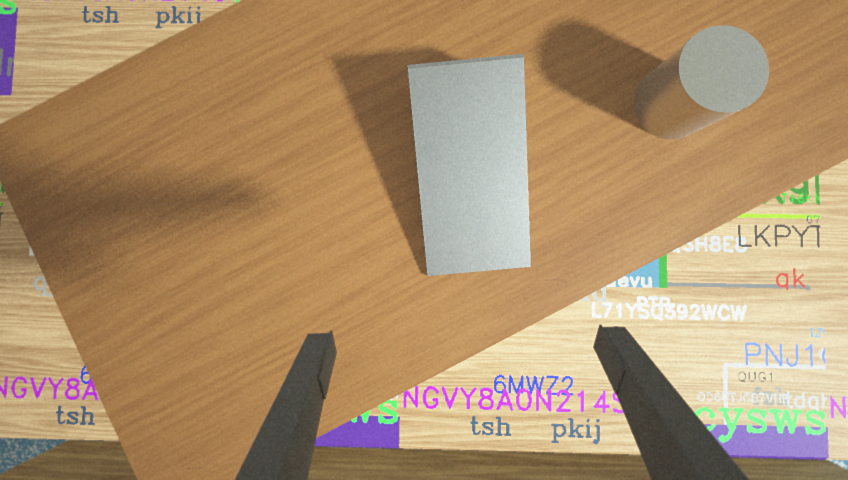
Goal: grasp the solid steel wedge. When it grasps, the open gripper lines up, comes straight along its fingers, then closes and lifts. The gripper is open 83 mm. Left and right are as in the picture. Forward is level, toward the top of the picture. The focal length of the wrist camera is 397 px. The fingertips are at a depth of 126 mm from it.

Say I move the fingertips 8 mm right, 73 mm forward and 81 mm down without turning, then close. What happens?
The fingers miss it, and close on air.

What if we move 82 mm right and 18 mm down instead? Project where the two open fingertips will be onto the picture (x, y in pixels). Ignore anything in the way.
(573, 332) and (806, 327)

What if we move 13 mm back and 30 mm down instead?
(352, 360) and (564, 355)

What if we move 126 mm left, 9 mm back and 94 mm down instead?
(150, 324) and (297, 320)

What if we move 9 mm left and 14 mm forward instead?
(308, 297) and (567, 291)

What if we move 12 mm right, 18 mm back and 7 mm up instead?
(367, 408) and (647, 403)

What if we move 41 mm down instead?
(358, 322) and (555, 317)

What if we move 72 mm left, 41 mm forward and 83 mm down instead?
(238, 232) and (392, 227)

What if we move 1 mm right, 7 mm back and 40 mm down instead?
(359, 339) and (558, 335)
